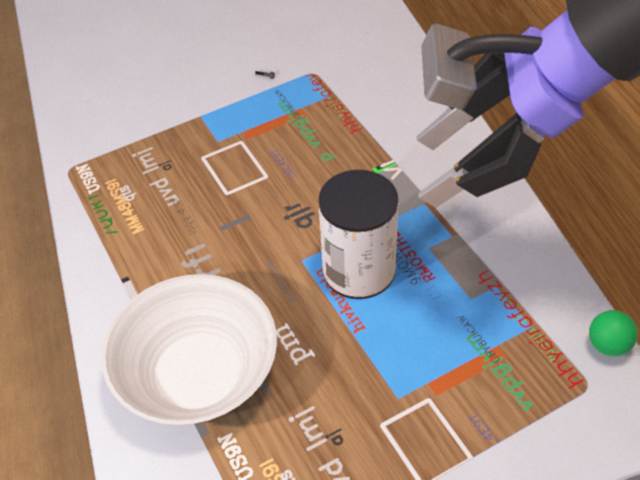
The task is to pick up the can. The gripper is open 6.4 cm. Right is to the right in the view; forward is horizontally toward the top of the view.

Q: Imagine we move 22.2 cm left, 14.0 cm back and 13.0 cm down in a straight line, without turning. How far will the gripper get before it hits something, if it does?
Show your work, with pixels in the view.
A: Path of the gripper's tip: [426, 171] to [184, 389]
Height above the table: 14.8 cm to 1.8 cm
After 7.2 cm, a finger hits the can at [374, 203].
Answer: About 7.2 cm
